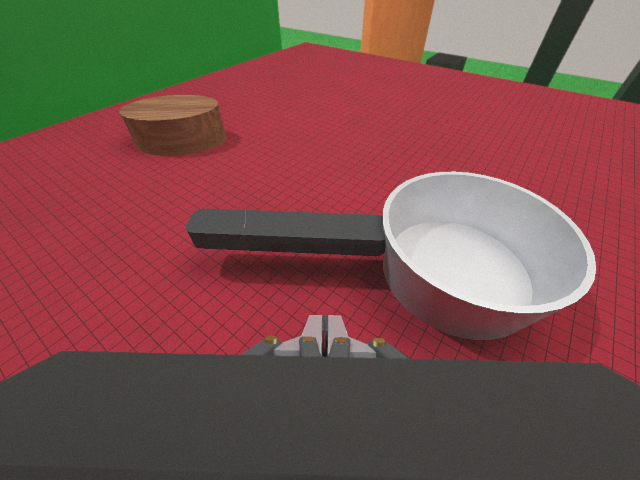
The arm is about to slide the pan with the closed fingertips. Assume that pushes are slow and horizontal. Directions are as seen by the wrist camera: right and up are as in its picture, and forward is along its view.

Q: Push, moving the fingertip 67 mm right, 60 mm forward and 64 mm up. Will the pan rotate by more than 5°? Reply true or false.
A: true

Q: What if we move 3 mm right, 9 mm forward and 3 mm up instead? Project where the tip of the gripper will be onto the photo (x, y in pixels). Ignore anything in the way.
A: (330, 325)

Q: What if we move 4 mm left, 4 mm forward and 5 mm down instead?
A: (317, 343)

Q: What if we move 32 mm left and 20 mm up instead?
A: (263, 296)

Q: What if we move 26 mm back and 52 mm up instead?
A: (325, 235)

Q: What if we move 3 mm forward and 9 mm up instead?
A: (324, 317)
